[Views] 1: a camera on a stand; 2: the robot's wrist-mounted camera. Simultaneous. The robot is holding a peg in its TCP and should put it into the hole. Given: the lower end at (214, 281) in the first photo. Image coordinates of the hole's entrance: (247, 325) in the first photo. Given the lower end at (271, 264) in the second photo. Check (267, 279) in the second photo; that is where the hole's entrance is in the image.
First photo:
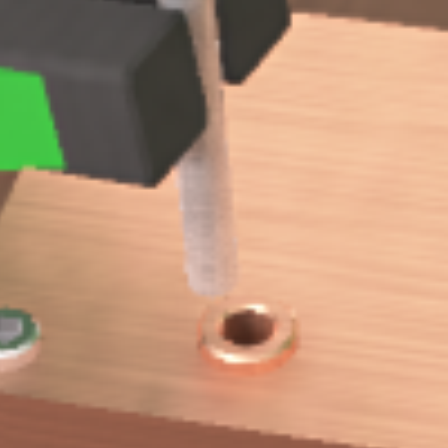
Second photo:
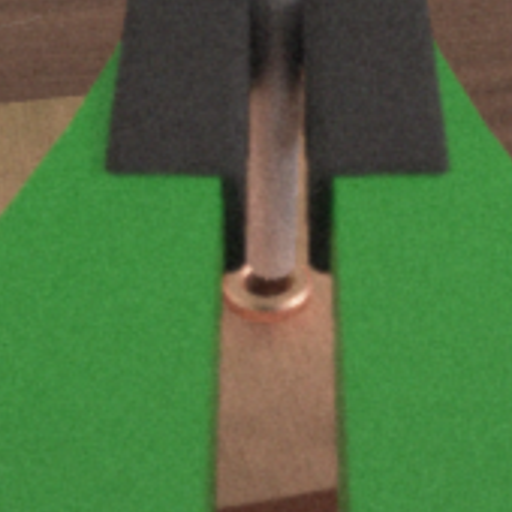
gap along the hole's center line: 4.2 mm
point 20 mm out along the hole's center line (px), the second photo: (266, 102)
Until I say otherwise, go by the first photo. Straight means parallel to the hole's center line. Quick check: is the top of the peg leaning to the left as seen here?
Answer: Yes.
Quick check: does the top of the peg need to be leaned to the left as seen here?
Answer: No.
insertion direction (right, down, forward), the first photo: [-0.01, 0.79, 0.61]
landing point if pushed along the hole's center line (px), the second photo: (271, 298)
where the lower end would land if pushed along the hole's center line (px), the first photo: (215, 318)
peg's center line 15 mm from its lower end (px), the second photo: (274, 131)
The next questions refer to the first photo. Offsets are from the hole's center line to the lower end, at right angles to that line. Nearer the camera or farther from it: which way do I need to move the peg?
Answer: Nearer the camera.
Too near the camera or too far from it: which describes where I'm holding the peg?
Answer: Too far from it.
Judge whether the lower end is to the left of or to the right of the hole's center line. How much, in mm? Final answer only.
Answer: 2.6 mm left
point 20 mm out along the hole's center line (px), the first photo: (240, 139)
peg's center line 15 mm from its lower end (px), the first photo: (200, 141)
